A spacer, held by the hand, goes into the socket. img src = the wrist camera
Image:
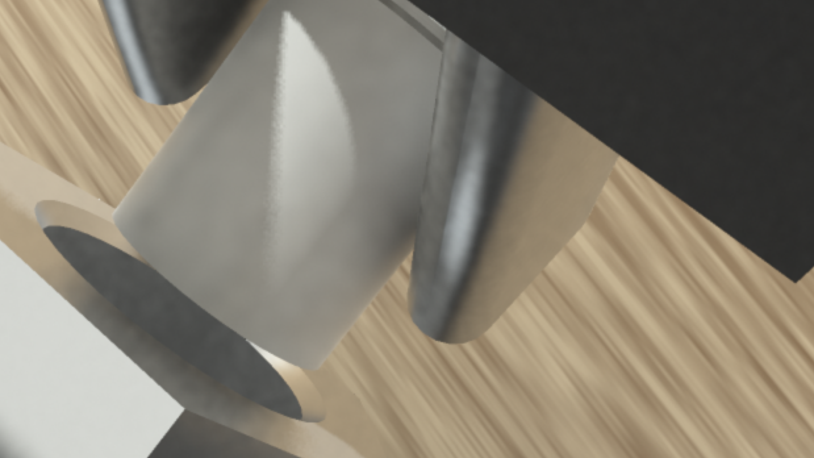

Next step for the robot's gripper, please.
It's lined up and straight, so push it straight in.
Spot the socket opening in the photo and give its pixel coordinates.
(188, 309)
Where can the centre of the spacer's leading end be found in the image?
(219, 289)
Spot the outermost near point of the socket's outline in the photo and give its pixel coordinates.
(164, 338)
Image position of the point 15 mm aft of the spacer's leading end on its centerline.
(343, 128)
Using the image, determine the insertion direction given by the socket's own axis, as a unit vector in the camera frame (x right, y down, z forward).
[-0.62, 0.77, 0.14]
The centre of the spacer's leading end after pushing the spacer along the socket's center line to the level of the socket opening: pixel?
(200, 315)
